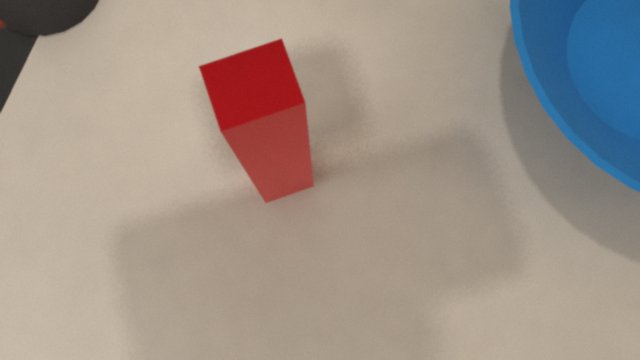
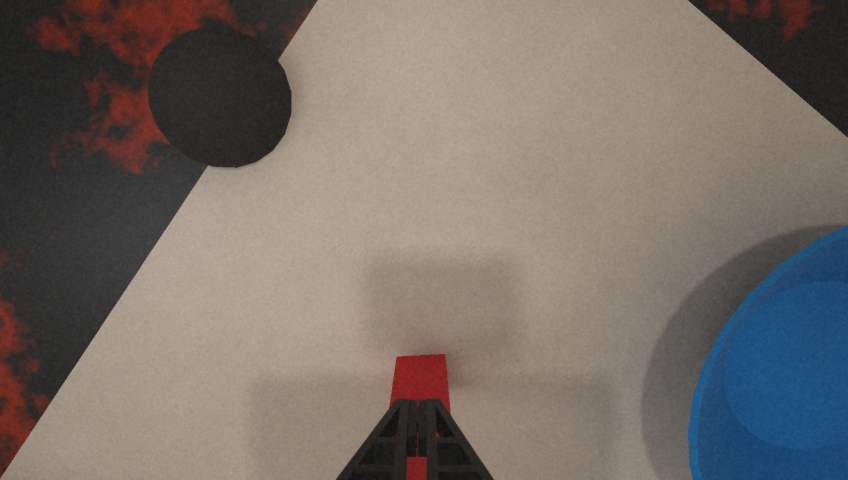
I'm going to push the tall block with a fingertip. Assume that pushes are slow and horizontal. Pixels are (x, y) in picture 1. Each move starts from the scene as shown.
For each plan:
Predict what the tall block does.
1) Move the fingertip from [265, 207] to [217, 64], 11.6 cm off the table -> It starts to tip over.
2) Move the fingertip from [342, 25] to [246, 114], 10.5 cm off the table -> It starts to tip over.
